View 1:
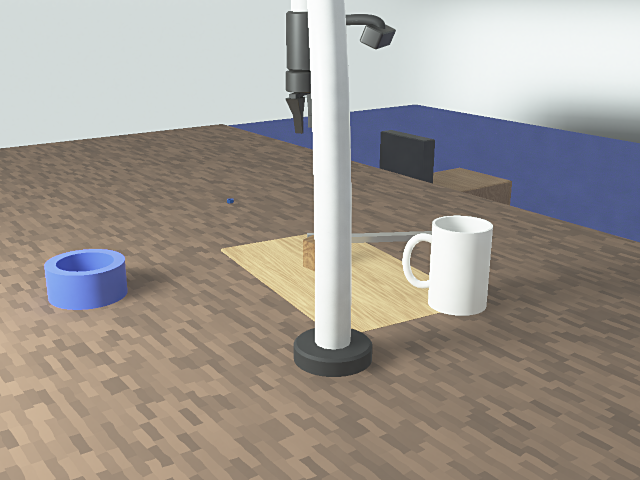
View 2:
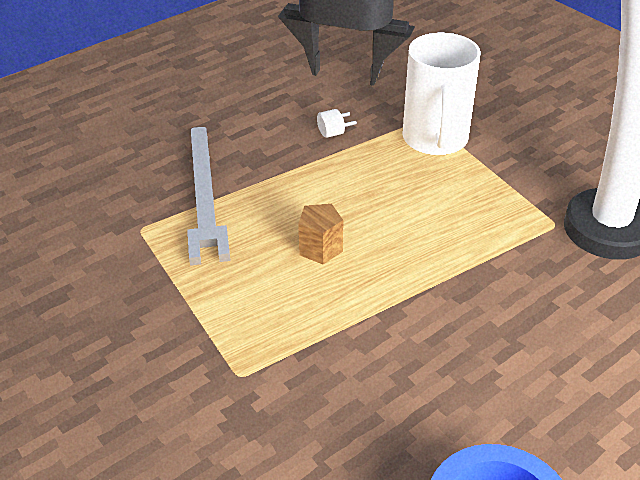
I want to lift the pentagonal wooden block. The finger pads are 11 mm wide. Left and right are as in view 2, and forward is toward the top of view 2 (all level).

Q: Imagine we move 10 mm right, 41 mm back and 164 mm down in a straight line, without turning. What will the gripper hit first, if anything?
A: Nothing
